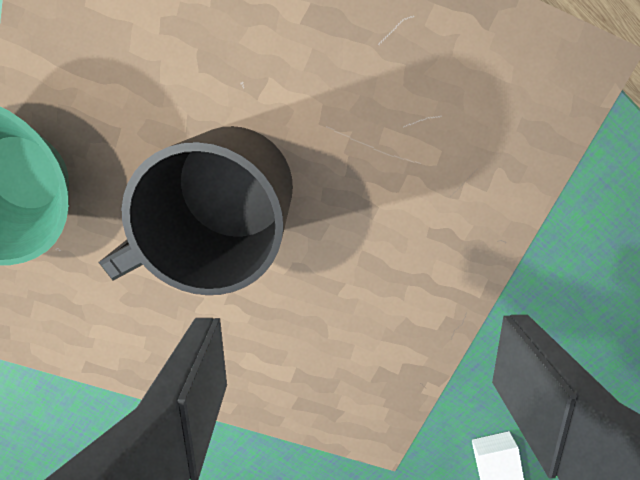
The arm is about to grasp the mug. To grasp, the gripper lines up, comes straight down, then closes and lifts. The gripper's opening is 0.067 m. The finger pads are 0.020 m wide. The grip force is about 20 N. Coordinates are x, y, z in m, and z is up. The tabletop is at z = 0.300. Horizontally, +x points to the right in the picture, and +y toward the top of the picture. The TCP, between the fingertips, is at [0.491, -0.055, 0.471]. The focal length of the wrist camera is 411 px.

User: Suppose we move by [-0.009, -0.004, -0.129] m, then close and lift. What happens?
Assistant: It's held firmly, and lifts cleanly.

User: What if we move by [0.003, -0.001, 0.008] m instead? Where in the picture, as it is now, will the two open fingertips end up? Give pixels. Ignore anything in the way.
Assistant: [231, 378] and [524, 376]

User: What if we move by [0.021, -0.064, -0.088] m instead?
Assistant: [313, 353] and [448, 352]

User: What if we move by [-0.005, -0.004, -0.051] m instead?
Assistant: [241, 277] and [424, 275]

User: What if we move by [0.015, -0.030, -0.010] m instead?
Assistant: [291, 416] and [518, 414]
